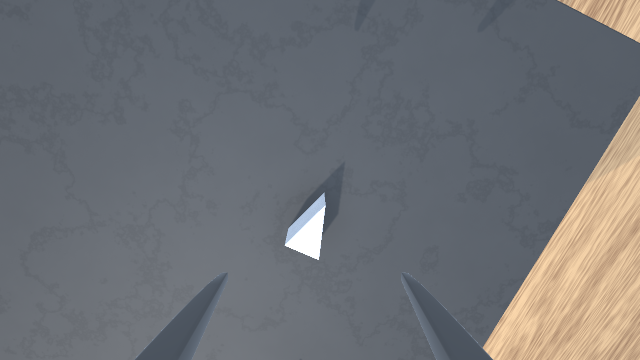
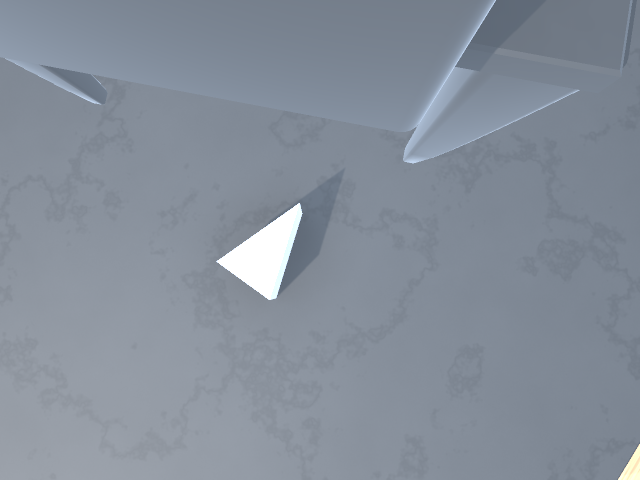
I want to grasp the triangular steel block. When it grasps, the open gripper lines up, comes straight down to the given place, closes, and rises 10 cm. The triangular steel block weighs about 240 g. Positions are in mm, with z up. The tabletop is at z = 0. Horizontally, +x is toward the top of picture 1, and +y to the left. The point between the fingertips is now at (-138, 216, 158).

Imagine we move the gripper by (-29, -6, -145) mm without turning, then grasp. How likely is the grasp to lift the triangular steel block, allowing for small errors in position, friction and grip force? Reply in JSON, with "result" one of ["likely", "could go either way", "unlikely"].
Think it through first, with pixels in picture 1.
Open fingertips: (276, 225) and (366, 225)
Their height above the table: 13 mm
Way in: clear.
The fingers overlap it by 27 mm from their tips.
Width at the pads: 20 mm
Once gripped, the pads press on it about 20° from head-on.
Weight: about 240 g
Center of mass: (309, 228), 3 mm horizontally from the middle of where it's gripped
The pads can hold that.
Answer: {"result": "likely"}
